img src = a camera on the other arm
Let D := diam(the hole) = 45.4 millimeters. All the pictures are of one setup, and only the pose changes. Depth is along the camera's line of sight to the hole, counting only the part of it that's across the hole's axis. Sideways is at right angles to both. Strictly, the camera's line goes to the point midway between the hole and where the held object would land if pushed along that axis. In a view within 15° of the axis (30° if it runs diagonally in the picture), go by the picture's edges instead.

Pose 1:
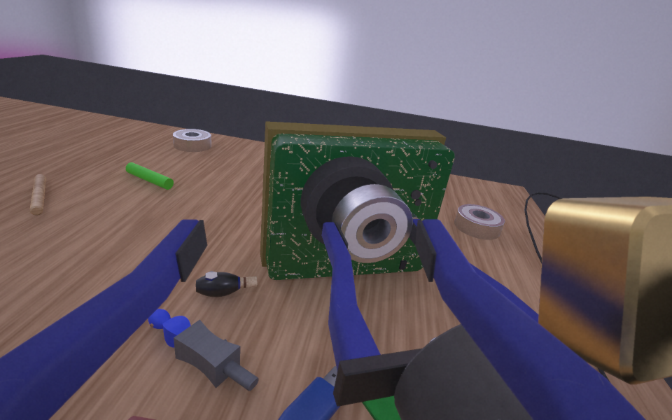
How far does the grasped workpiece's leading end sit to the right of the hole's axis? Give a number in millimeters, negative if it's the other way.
+5.8

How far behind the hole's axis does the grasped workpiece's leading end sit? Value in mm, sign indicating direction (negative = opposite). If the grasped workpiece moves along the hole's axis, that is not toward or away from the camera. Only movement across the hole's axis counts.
+3.4
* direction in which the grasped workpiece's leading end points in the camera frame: [-0.28, -0.50, 0.82]

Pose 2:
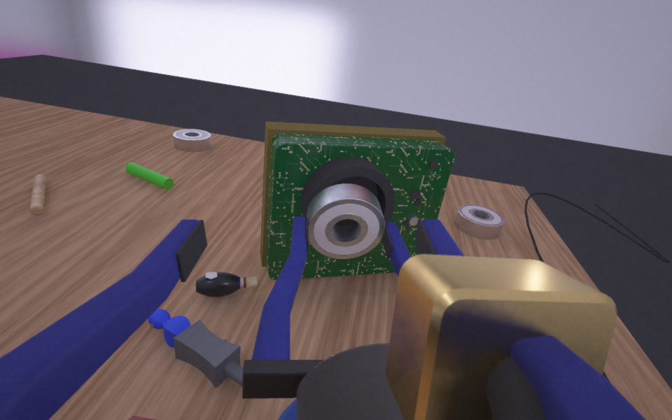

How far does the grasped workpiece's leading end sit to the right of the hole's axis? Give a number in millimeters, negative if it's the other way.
-5.7

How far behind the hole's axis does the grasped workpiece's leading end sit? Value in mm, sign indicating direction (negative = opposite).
-3.3
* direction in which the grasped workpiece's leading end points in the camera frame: [-0.09, -0.59, 0.80]

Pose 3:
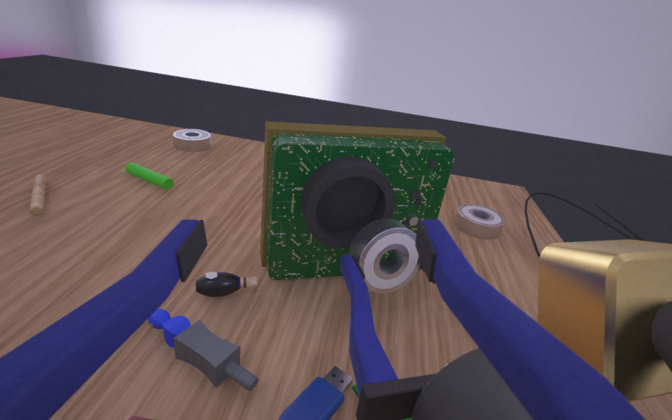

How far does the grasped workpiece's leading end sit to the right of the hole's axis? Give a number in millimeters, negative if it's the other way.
+1.8

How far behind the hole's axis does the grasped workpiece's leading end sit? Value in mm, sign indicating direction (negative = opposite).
+32.4
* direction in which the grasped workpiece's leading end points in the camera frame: [-0.37, -0.34, 0.87]

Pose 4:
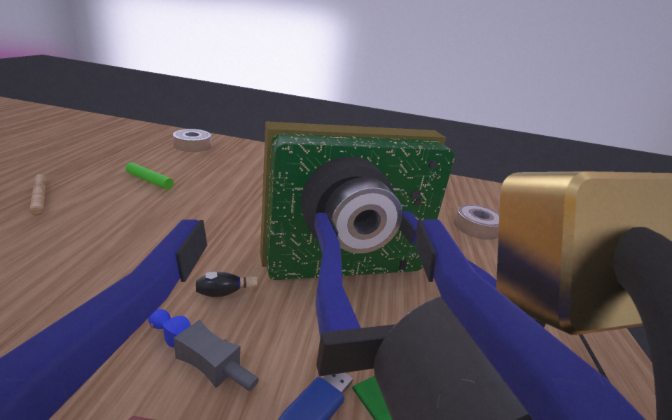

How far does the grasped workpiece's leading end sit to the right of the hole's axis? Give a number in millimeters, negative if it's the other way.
+4.1

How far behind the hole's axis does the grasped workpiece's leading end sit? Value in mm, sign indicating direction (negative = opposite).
+3.2
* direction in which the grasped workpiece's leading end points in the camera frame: [-0.26, -0.47, 0.84]

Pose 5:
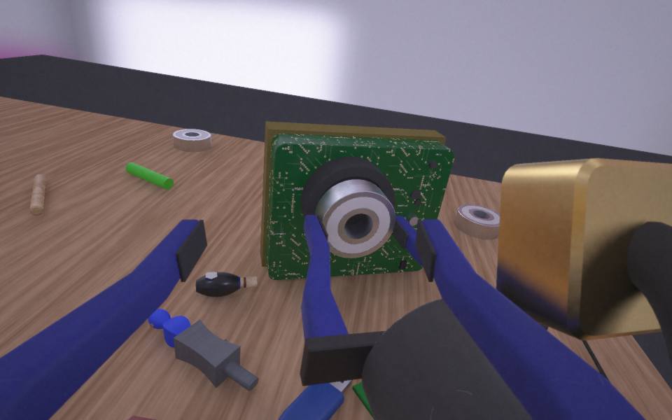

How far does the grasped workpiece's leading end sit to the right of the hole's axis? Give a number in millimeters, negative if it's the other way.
-1.1

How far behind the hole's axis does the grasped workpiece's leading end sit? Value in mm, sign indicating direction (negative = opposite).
-2.8
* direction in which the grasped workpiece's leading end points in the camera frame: [-0.24, -0.49, 0.84]

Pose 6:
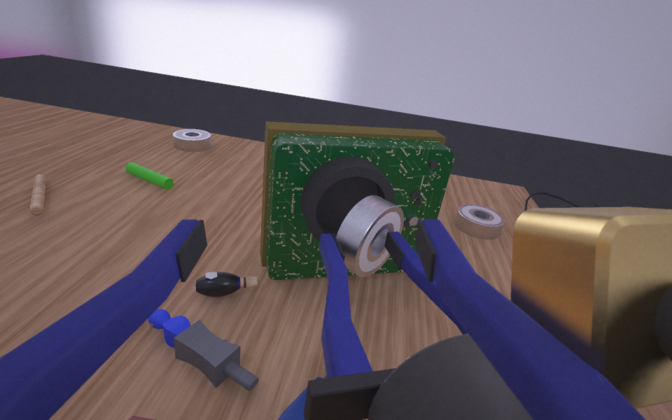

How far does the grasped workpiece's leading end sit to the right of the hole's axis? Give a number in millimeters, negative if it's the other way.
-1.9

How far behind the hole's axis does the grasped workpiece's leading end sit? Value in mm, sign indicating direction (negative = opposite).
+2.5
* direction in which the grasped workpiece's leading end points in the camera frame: [-0.74, -0.42, 0.53]
